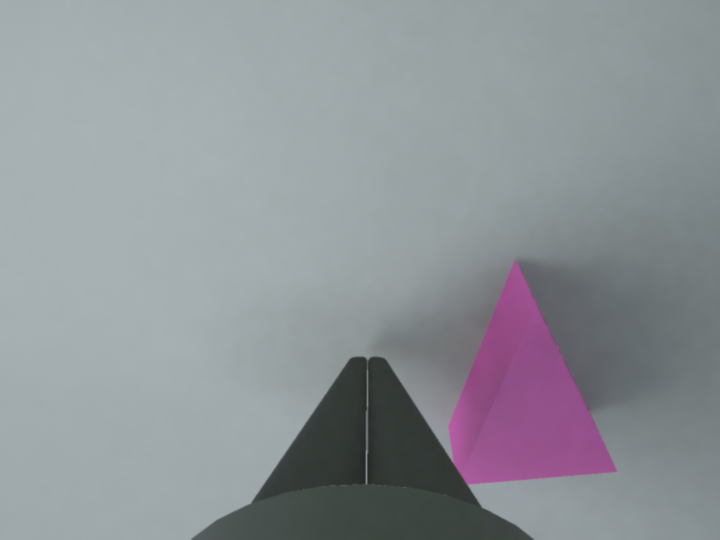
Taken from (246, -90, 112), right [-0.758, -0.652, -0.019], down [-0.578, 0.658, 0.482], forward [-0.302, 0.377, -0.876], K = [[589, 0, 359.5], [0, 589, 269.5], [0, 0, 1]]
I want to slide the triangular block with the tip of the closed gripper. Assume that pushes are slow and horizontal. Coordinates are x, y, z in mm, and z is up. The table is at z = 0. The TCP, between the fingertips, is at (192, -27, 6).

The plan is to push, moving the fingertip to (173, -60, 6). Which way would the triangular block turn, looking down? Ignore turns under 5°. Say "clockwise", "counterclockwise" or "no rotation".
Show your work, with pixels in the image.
The push goes from (367, 362) to (538, 316).
In the image, it goes mostly right.
The center of mass is at (526, 398). Projected to the push's height, it's at (522, 387).
The push's line passes above the center of mass.
Pushing right, above the center of mass, turns it clockwise.
Answer: clockwise

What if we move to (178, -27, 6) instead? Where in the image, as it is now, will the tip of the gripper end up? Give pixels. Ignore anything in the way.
(415, 395)
